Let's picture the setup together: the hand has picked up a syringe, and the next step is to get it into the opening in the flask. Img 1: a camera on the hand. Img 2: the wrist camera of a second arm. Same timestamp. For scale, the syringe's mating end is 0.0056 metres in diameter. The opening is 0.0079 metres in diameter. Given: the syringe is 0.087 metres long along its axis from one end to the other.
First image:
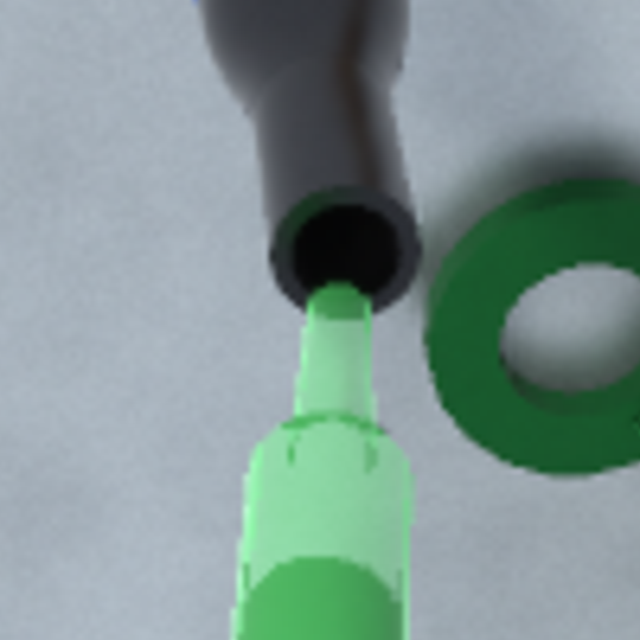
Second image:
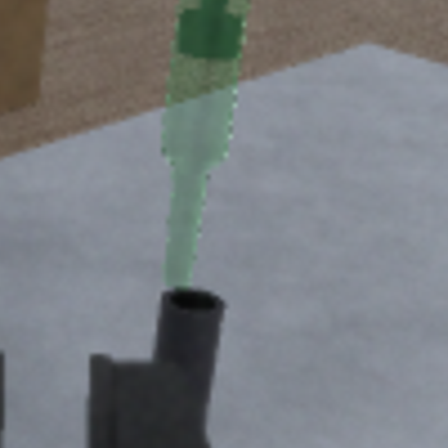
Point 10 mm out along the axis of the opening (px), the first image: [358, 328]
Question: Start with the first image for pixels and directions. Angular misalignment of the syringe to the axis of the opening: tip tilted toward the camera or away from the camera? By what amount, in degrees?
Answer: Away, 2 degrees
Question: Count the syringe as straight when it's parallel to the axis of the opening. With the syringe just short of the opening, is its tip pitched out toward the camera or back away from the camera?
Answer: Back away from the camera
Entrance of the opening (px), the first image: [345, 254]
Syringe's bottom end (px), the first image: [339, 312]
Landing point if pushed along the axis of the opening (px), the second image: [174, 298]
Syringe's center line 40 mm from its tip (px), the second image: [208, 35]
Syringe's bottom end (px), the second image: [176, 284]
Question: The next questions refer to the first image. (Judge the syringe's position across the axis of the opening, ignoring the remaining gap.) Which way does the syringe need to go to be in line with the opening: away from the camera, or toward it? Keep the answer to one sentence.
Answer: It needs to go toward the camera.
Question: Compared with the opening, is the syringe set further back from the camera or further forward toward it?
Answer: Further back
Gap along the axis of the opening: 2.7 mm
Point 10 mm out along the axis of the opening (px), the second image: [201, 244]
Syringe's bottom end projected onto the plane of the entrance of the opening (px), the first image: [336, 293]
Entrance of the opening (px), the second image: [193, 301]
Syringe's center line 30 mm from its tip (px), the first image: [325, 554]
